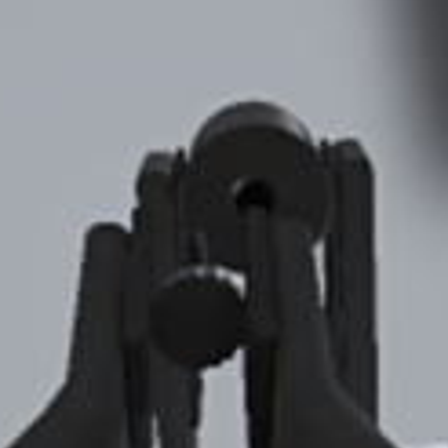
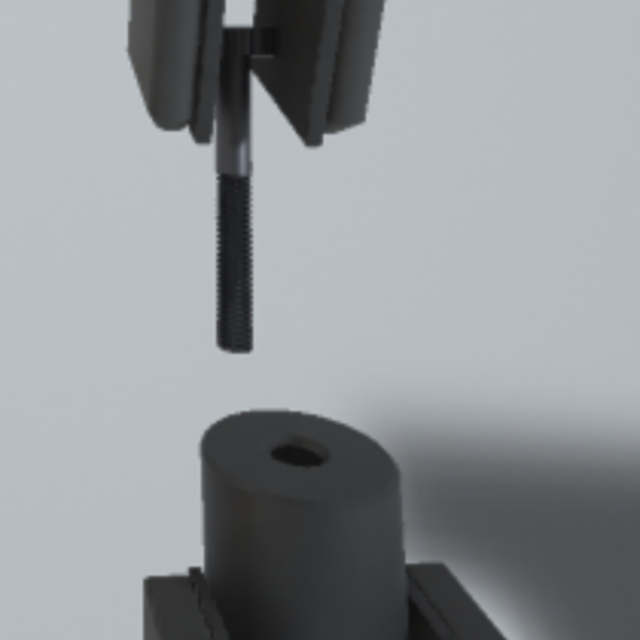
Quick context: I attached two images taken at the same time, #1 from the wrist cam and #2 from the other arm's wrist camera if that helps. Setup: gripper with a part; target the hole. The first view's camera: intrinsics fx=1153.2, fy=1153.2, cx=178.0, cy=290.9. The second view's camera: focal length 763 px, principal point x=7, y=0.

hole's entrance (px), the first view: x=255, y=201
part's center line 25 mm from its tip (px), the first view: x=199, y=319
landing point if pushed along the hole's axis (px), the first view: x=201, y=225
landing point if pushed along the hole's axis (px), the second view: x=239, y=465
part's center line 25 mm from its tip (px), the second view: x=233, y=39
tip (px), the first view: x=198, y=245
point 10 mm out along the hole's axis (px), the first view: x=257, y=221
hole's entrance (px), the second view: x=295, y=450
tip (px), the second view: x=234, y=347
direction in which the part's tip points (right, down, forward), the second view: [-0.02, 1.00, -0.08]
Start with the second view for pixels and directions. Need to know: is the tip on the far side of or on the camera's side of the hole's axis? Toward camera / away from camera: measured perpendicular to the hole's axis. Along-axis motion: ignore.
camera's side
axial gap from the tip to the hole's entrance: 9.2 mm
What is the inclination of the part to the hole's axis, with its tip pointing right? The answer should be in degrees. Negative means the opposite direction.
-1.9
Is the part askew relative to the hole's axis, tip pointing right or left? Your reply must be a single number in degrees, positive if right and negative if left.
-1.9
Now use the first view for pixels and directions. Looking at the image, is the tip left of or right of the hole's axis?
left
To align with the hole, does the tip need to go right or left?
right
